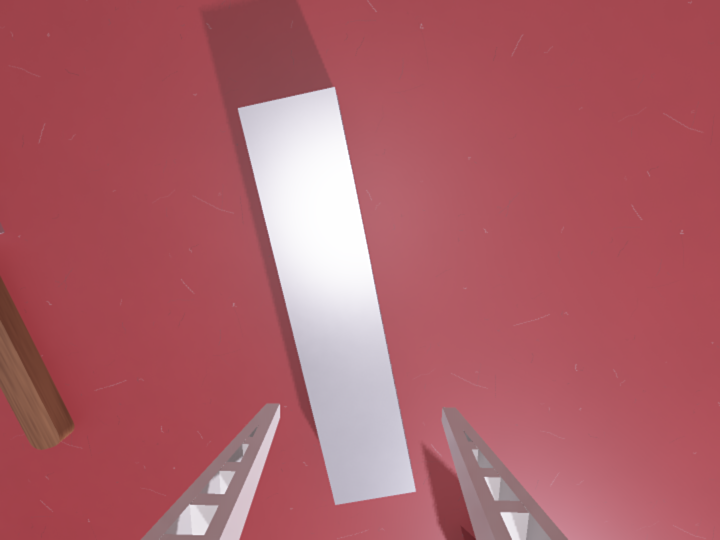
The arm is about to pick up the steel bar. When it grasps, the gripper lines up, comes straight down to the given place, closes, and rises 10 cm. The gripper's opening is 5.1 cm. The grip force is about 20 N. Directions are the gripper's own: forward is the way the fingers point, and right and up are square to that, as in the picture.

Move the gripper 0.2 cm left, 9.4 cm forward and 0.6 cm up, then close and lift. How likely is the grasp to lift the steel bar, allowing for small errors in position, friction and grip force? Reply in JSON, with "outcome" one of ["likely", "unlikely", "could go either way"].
{"outcome": "unlikely"}
